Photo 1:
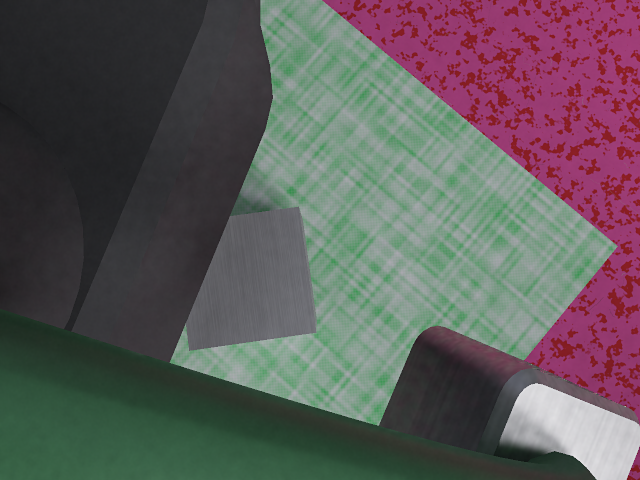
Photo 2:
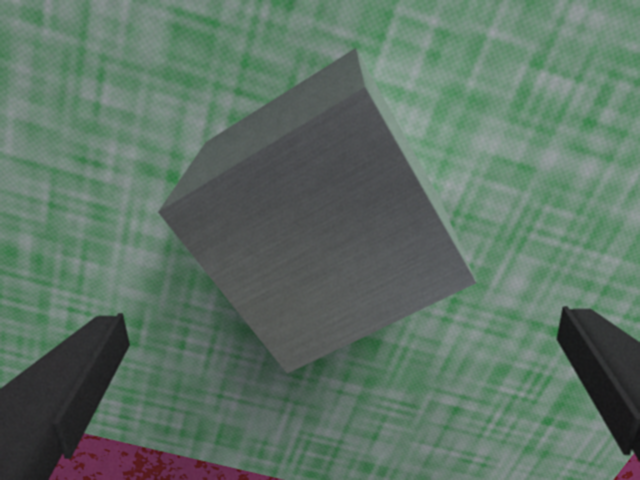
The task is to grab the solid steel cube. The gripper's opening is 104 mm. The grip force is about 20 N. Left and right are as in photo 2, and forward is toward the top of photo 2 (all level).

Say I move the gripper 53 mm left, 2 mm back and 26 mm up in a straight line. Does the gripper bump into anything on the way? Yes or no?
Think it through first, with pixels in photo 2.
Path of the gripper's tip: (340, 325) to (79, 405)
Height above the table: 51 mm to 77 mm
Nothing is in the way.
Answer: No
